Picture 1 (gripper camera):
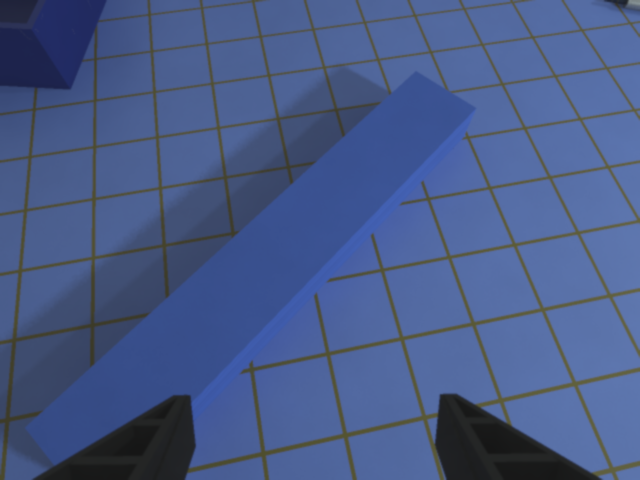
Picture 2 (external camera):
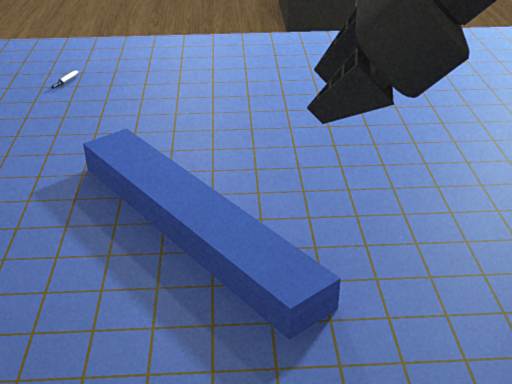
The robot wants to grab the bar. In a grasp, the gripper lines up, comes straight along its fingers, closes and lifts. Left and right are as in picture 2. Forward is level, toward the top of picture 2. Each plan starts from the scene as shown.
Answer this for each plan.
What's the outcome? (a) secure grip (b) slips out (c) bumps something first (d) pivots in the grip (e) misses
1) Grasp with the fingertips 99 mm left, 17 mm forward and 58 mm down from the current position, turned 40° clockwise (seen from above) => e
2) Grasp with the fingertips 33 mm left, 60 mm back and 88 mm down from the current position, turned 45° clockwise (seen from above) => a
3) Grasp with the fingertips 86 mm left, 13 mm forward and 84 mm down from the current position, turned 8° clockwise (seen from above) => c
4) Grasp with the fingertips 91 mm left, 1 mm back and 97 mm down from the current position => c
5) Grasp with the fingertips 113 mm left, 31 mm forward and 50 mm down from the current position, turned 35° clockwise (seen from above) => e
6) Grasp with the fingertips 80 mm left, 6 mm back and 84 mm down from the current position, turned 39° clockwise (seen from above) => a
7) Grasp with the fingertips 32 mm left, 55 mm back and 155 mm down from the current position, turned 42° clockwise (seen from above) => c
